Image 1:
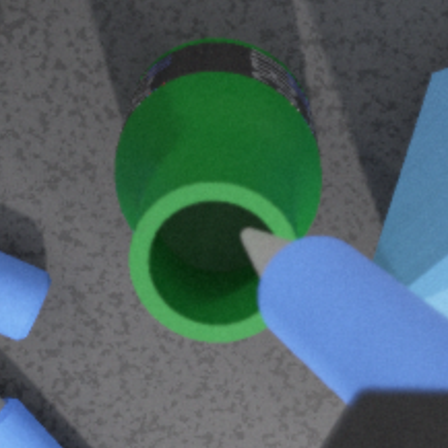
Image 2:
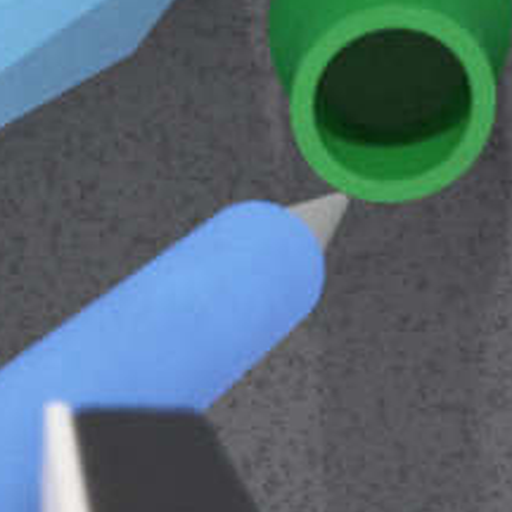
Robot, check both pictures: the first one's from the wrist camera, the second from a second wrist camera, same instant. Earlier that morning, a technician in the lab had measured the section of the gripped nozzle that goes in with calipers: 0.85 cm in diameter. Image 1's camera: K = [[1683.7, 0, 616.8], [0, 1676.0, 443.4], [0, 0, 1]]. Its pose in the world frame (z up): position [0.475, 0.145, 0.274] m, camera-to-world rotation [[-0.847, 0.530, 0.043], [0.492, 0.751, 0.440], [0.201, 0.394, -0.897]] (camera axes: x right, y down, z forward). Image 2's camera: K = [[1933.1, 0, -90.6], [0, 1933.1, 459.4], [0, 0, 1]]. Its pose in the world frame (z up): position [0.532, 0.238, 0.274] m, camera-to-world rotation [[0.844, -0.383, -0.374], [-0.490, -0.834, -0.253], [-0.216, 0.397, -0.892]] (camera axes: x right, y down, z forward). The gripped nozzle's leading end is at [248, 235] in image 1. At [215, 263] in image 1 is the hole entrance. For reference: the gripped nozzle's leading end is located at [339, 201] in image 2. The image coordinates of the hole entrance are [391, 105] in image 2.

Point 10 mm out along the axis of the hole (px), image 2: [392, 129]
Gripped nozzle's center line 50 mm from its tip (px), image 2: [141, 362]
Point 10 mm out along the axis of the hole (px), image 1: [214, 289]
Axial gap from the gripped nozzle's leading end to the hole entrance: 12.2 mm
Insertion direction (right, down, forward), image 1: [-0.20, -0.39, 0.90]
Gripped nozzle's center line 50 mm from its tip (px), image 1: [413, 374]

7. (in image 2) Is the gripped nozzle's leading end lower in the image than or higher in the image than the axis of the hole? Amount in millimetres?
Lower, 6.9 mm

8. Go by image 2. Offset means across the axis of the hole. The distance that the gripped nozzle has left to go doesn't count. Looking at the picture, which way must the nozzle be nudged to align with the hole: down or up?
Up

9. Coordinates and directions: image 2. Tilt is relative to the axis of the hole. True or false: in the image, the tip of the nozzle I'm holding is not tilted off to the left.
True

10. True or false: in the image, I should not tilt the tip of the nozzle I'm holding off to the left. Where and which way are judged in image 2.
False

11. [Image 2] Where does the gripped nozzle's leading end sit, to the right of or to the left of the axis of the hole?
Left

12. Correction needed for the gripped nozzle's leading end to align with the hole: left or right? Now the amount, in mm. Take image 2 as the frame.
Right, 4.4 mm
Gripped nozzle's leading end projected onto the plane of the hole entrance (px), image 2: [341, 168]
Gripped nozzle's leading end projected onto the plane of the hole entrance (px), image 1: [247, 207]

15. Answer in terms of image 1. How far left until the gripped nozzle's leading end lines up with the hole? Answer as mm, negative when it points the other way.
3.7
